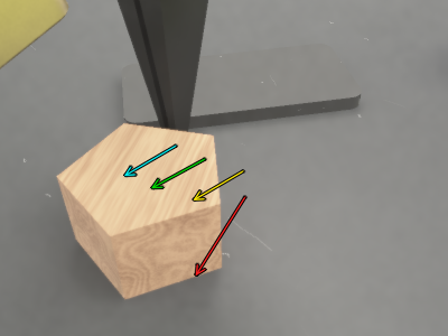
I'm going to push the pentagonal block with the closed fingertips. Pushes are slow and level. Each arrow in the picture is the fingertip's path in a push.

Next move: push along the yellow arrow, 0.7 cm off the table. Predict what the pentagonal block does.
It slides along with almost no turn.
